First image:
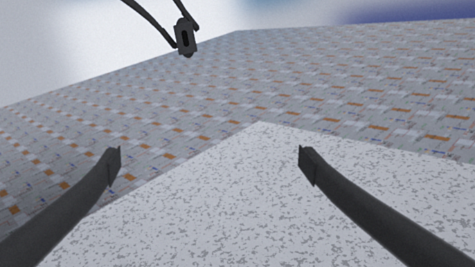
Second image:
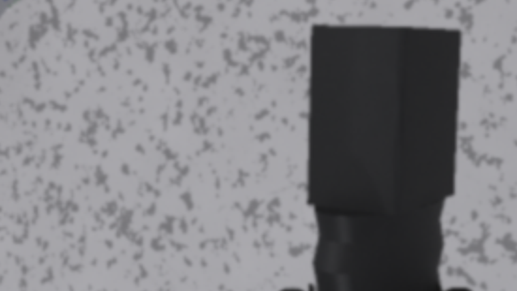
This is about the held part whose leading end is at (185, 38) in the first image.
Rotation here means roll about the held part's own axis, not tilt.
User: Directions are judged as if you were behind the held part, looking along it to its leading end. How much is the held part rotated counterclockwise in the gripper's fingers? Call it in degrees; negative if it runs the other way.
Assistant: 27

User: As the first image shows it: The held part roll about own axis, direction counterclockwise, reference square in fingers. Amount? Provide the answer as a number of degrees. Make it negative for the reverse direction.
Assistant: -27

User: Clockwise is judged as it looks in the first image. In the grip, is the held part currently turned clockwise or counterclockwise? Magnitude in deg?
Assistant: clockwise, 27°
